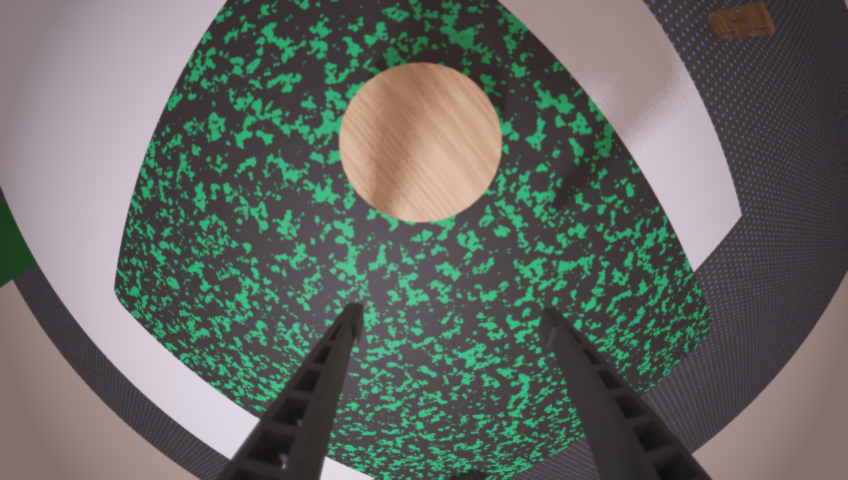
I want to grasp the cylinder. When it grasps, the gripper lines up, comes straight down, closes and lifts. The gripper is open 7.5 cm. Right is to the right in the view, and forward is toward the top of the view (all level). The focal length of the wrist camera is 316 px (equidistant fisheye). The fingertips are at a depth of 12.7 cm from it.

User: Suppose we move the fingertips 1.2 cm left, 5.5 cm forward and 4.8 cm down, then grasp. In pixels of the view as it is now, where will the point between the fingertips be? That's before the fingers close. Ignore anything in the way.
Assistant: (425, 164)

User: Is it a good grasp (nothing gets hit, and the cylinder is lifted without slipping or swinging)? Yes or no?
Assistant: Yes

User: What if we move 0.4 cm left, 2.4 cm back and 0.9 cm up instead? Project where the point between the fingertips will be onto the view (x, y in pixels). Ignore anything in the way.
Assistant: (444, 374)

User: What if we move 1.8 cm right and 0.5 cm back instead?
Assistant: (497, 325)
